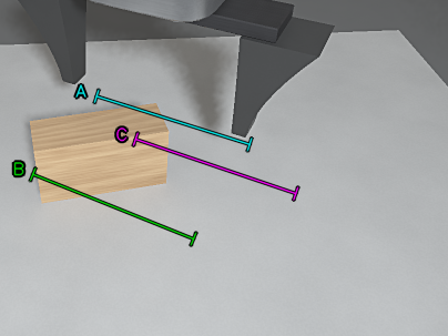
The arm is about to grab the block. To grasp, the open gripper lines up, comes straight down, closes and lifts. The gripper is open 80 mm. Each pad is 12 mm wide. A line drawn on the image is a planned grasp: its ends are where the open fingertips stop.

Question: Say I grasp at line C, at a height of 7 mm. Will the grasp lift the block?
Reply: No.
